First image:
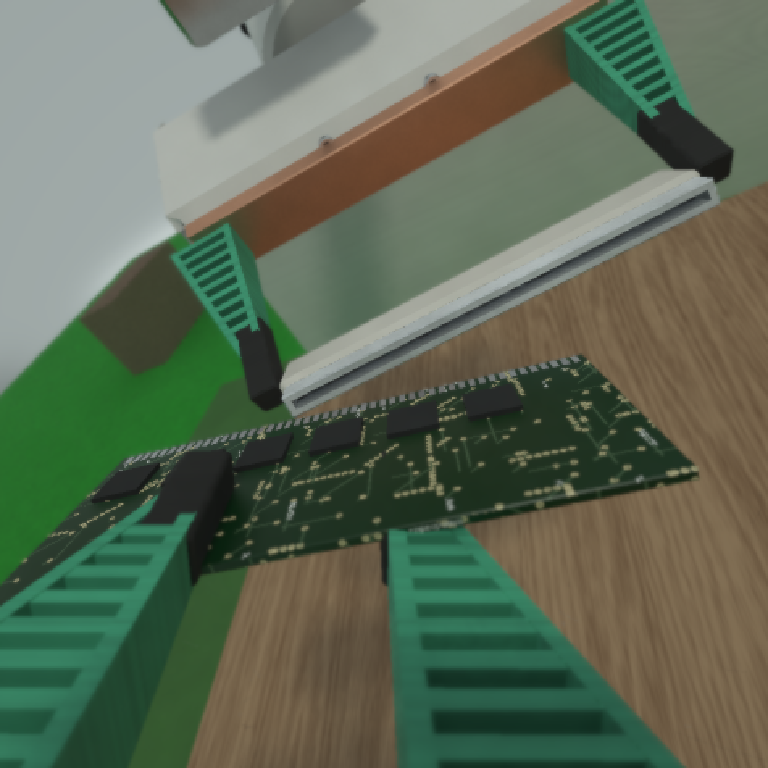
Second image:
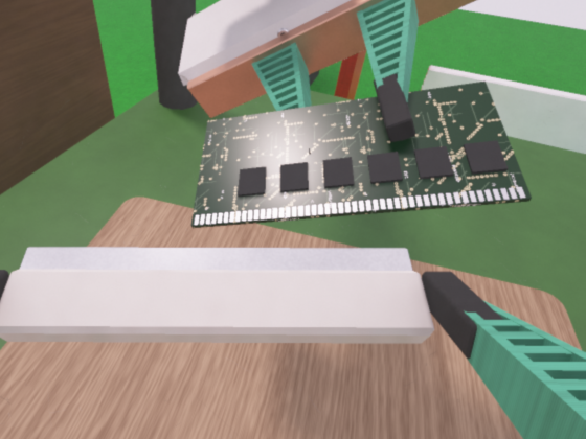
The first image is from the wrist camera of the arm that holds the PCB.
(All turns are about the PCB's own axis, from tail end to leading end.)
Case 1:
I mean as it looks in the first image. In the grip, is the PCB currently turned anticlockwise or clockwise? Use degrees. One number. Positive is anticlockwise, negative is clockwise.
15
